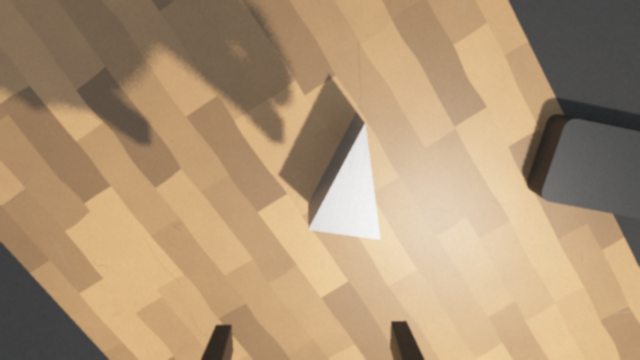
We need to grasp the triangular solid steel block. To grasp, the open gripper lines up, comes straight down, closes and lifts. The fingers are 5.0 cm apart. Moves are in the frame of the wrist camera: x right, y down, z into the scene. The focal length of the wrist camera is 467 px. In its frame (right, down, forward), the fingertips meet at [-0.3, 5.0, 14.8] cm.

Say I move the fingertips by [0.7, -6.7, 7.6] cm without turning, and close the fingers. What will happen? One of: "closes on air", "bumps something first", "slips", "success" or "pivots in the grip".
success

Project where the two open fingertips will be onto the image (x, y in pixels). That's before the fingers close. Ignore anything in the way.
[276, 143] and [380, 142]
